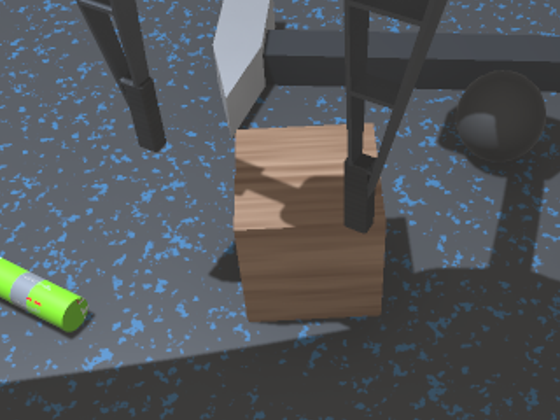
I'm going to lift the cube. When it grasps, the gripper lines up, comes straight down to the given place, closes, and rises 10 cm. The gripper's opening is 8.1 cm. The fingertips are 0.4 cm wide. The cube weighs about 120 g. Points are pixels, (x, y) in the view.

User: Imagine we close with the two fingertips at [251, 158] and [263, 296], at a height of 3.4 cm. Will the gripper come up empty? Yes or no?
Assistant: No
